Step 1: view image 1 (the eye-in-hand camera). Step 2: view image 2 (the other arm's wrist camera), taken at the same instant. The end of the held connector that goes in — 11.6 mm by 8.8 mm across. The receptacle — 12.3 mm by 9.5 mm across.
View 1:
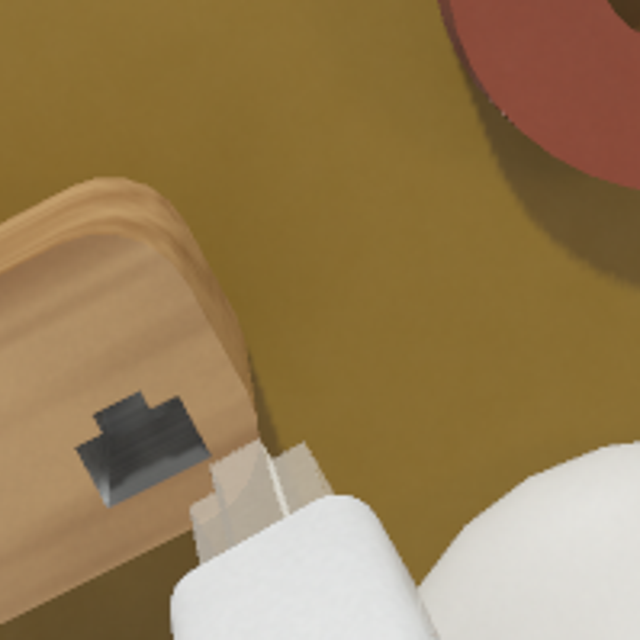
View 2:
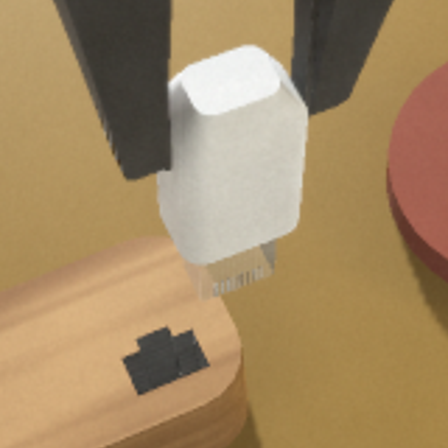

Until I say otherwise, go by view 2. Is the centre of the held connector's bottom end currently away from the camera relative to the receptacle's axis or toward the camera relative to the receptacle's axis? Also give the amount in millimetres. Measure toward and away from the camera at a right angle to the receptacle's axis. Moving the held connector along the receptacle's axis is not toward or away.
2.6 mm away
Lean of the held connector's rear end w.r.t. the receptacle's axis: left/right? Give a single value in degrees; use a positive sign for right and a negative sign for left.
4
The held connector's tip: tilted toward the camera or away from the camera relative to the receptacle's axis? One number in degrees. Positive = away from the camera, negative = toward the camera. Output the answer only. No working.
-1
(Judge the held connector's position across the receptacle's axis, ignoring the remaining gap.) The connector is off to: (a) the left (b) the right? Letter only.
b
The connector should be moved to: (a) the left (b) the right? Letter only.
a
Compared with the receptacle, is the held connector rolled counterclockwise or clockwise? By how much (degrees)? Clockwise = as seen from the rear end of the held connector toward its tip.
1° counterclockwise
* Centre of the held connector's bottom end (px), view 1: [265, 505]
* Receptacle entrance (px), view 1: [143, 452]
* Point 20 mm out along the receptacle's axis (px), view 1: [140, 561]
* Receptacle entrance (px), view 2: [165, 362]
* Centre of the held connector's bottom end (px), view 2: [228, 271]
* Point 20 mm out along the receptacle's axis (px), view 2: [150, 303]
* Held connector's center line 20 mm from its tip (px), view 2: [229, 194]
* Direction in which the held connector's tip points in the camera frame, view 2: [-0.03, 0.40, 0.91]
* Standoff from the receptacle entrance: 20.5 mm
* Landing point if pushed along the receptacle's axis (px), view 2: [237, 333]
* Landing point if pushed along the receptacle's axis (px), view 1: [249, 400]
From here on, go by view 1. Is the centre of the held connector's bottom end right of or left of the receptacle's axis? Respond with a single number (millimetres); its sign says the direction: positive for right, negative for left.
11.3
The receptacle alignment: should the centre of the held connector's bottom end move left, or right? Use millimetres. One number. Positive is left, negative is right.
11.3
